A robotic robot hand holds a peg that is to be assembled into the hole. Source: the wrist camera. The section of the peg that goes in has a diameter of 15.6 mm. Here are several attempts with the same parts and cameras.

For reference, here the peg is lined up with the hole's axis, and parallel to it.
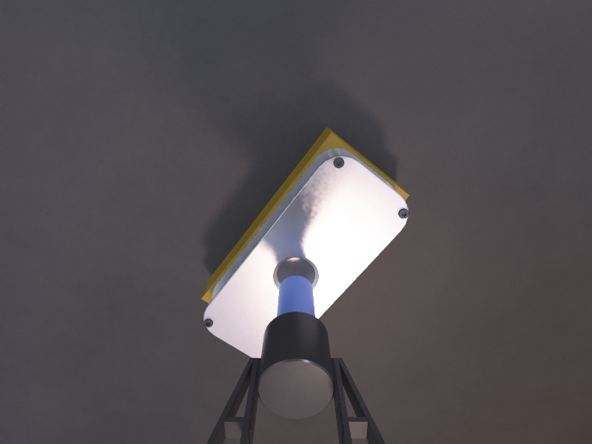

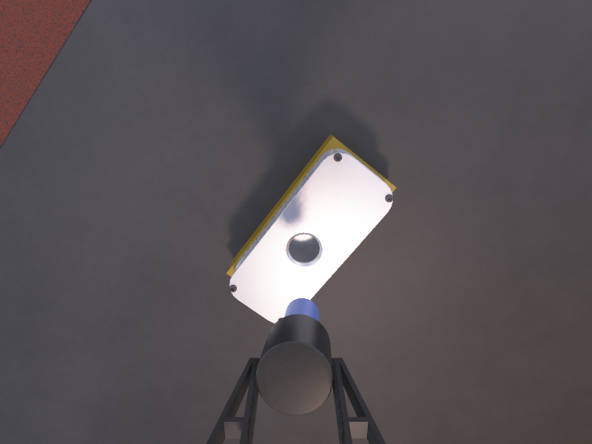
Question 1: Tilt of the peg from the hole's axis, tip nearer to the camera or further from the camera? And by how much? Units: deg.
12° further
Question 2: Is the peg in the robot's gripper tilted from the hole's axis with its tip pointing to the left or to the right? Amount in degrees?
2° right
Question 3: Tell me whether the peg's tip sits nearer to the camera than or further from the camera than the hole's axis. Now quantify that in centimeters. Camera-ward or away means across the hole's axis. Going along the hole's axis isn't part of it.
0.95 cm further
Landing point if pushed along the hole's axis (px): [303, 264]

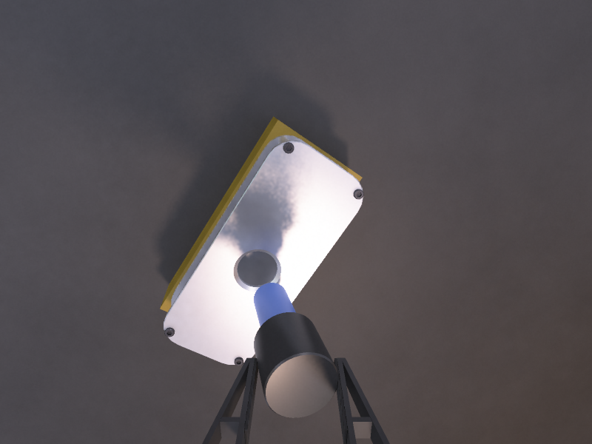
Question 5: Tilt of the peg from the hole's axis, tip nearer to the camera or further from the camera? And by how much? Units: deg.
3° further
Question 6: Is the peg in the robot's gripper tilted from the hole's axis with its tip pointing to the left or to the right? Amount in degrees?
6° left
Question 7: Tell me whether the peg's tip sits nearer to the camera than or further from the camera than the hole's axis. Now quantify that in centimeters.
0.95 cm further
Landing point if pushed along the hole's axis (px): [268, 287]

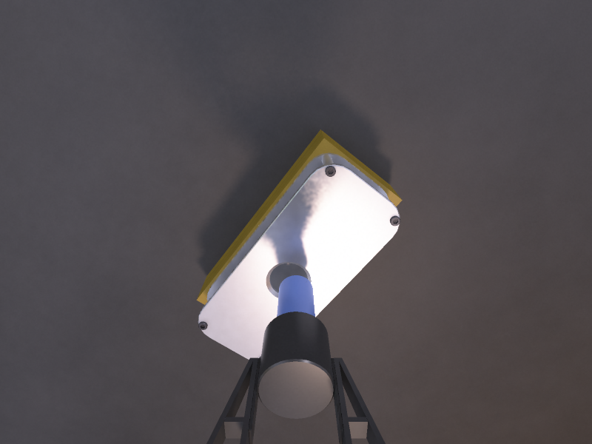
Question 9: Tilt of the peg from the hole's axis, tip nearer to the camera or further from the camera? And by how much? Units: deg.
2° further
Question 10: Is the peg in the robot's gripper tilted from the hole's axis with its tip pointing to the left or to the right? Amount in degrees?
0°
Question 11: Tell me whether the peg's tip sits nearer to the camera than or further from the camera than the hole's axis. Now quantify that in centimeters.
0.41 cm nearer
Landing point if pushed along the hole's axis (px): [296, 274]

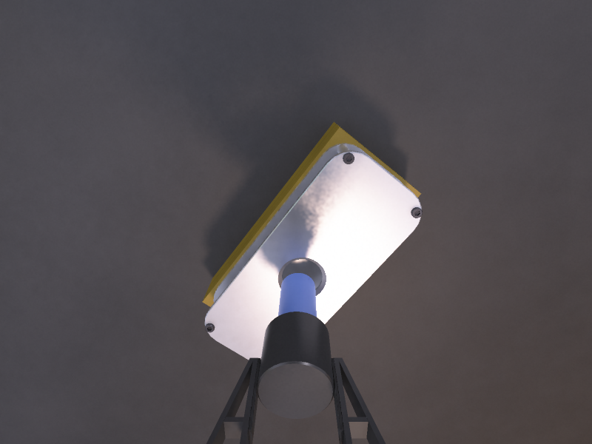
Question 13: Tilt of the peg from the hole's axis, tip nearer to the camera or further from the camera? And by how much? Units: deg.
2° nearer
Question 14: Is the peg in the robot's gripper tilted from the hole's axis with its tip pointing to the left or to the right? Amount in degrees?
1° right
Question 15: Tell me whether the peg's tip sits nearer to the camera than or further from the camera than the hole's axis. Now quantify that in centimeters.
0.18 cm further
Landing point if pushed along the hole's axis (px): [298, 282]

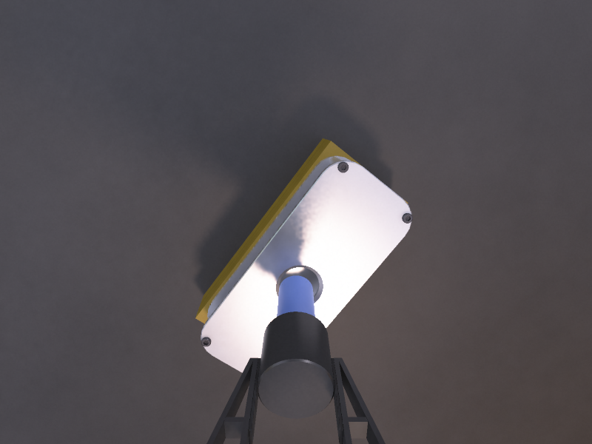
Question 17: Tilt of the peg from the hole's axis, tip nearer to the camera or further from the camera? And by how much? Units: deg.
4° nearer
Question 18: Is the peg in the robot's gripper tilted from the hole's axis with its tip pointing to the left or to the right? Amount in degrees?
5° right
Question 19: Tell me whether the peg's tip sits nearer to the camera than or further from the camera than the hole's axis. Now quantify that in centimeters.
0.15 cm nearer
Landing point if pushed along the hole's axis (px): [295, 285]

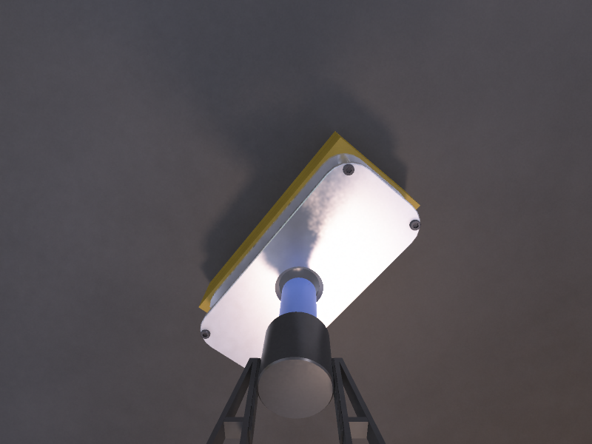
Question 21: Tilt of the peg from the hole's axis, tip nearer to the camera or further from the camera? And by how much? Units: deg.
1° further
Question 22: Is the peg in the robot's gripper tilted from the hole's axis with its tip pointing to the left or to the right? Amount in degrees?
1° right
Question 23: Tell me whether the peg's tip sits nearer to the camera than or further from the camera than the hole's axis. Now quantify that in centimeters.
0.08 cm further
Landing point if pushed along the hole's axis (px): [299, 289]

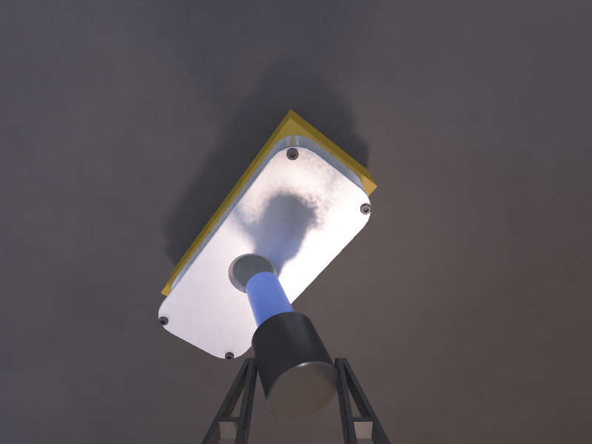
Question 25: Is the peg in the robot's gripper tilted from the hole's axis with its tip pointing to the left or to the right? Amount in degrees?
17° left
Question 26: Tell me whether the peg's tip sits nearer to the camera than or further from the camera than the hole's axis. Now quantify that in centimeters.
0.16 cm further
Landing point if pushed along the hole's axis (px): [262, 279]
